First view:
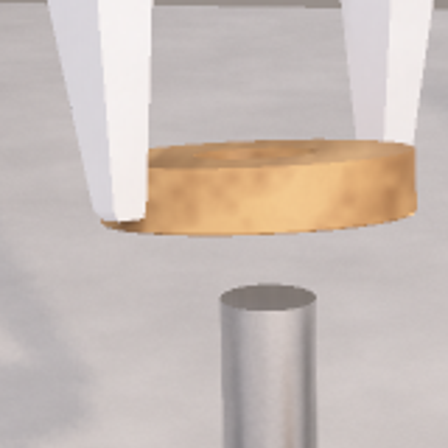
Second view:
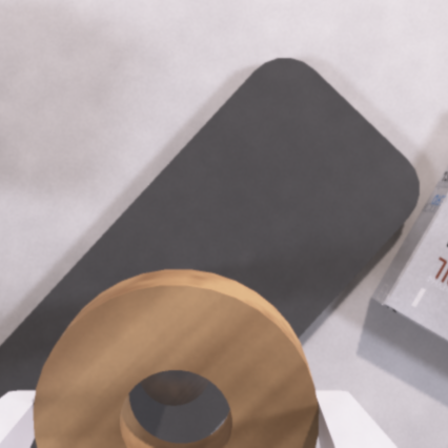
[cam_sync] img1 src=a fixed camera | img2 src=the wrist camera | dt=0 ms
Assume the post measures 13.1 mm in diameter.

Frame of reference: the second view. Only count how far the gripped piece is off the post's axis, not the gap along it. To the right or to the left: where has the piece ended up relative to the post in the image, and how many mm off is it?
To the right, 1.1 mm

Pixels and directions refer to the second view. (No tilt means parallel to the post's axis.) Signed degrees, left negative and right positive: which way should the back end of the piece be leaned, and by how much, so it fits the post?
+4°

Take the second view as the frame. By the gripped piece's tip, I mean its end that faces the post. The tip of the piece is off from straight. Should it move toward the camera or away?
away

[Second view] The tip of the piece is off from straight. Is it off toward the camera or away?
toward
